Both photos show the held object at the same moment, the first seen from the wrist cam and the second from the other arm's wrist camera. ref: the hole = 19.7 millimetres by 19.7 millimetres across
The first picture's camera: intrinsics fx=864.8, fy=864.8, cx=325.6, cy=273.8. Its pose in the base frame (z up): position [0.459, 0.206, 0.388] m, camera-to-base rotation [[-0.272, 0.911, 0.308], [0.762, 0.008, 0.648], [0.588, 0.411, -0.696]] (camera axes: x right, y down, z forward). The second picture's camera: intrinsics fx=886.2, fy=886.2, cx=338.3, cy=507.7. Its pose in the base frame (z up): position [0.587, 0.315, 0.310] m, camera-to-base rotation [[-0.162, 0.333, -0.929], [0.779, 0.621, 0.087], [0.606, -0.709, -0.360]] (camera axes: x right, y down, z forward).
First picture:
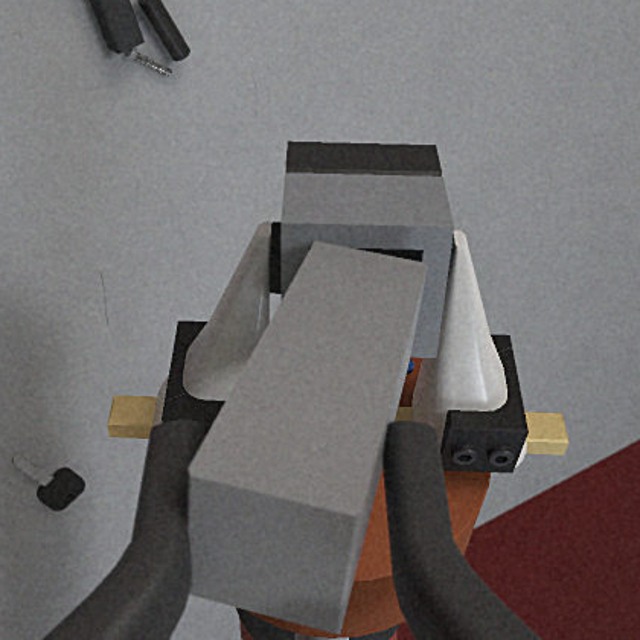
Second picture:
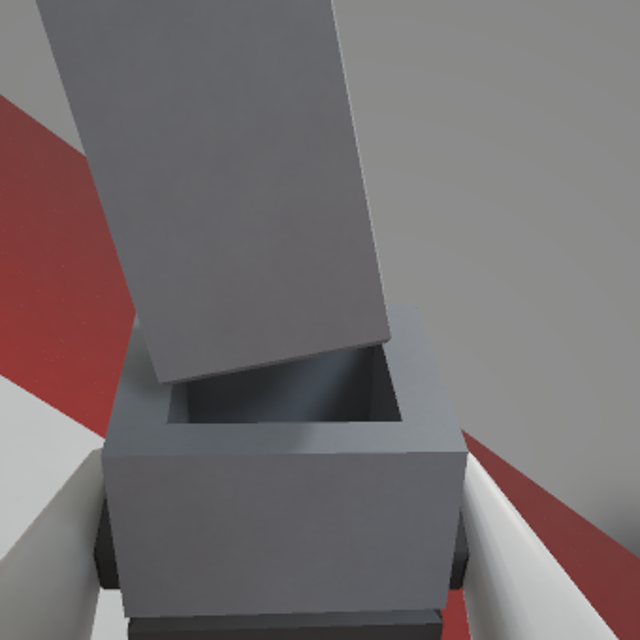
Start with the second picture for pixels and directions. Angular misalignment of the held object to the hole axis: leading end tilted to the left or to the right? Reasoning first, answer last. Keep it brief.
Leading end at [281, 328]
20 mm back along its center line: [224, 91]
If it were straight, that would be at [280, 90]
The difference has a component of 57.4 px to the left
At about 12.72 px/mm, that's 57.4 / 12.72 = 4.5 mm
Its tail end leans asin(4.5 / 20) = 13° that way, so its leading end points to the right
So: right
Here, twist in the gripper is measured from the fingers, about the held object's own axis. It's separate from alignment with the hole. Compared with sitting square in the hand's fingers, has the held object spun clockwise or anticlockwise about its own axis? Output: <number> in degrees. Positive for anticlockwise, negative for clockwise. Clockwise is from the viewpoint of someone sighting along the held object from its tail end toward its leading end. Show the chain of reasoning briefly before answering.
Across its leading end, its midline runs from [184, 347] to [381, 308]
Square in the fingers, that would run from [183, 350] to [380, 306]
So it's rolled about 5° clockwise
So: -5
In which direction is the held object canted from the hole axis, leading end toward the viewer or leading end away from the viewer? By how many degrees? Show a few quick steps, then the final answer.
If it were straight, the held object would be seen about 65° from end-on
It's seen about 73° from end-on
Its tail end leans 73 - 65 = 8° away from the viewer, so its leading end points toward the viewer
So: toward, 8°
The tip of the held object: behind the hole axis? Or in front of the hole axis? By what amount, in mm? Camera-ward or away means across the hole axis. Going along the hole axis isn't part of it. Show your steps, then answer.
The second picture: leading end at [281, 328], hole at [282, 367]
The first picture: leading end at [363, 300], hole at [363, 294]
Let g be the gap along the axis, d the offset away from the second picture's camera, and s the offset to the right in the second picture
s ≈ -0.1 mm
In the second picture it looks 3.5 mm out along the axis: 0.89 g + 0.46 d = 3.5
In the first picture it looks 1.1 mm out along the axis: 0.6 g - 0.79 d + 0.1 s = 1.1
Solving: g = 3.3 mm, d = 1.1 mm
So: behind, 1.1 mm
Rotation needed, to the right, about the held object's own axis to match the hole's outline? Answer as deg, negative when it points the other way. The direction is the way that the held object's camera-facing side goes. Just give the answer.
4
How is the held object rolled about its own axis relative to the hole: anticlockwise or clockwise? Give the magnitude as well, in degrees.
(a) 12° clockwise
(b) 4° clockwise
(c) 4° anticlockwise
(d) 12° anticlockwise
b
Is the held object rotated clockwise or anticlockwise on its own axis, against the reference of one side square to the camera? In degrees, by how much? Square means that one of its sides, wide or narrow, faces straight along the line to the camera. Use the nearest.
clockwise, 7°
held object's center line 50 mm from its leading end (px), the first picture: [290, 492]
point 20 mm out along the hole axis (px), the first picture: [367, 370]
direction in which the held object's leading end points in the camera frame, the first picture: [0.22, -0.45, 0.87]
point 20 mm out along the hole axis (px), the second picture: [282, 140]
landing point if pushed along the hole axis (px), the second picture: [281, 361]
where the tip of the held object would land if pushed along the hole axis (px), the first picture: [363, 288]
